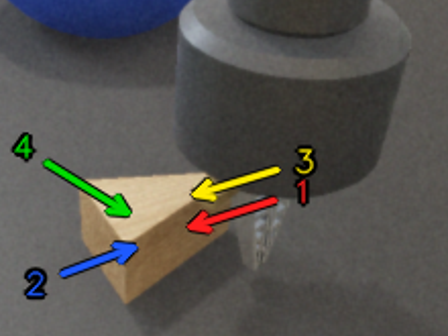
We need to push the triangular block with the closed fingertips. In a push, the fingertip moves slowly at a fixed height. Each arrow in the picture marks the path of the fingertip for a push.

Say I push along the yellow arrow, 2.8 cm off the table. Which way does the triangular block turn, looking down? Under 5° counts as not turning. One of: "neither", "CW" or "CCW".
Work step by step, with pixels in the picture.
The push goes from (276, 169) to (195, 194).
In the picture, it goes mostly left.
The center of mass is at (147, 227). Projected to the push's height, it's at (147, 209).
The push's line passes through the center of mass.
Pushing left, through the center of mass, slides it with almost no turn.
Answer: neither
